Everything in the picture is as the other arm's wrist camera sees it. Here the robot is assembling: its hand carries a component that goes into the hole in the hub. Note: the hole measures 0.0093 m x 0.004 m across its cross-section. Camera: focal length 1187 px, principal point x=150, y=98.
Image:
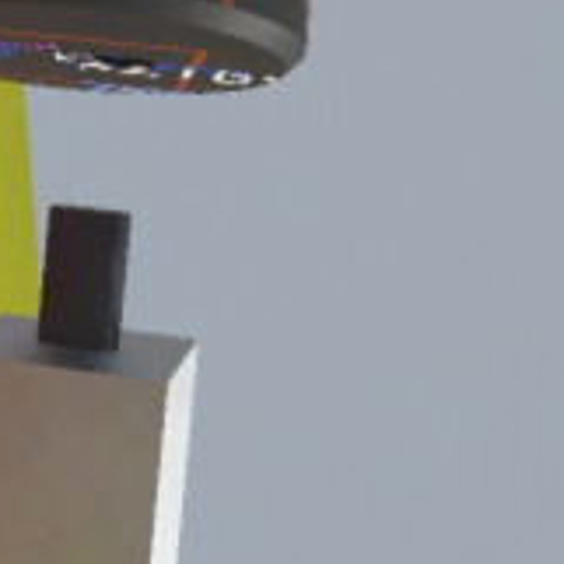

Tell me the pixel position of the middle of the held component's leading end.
x=90, y=209
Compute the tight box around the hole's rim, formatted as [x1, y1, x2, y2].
[54, 52, 158, 68]
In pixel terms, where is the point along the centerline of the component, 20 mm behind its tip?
x=71, y=403
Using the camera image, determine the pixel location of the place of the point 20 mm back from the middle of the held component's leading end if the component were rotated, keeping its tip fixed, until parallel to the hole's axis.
x=71, y=410
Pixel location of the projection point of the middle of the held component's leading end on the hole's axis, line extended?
x=94, y=196
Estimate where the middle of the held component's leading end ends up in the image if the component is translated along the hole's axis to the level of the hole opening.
x=101, y=93
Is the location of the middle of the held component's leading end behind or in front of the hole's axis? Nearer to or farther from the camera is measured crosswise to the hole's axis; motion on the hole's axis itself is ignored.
Behind
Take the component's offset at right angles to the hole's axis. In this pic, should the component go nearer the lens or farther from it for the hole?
Nearer
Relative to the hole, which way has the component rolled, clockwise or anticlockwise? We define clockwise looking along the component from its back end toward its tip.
Anticlockwise
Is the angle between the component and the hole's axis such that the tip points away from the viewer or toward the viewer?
Toward
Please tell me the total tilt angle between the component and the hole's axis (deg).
10 degrees
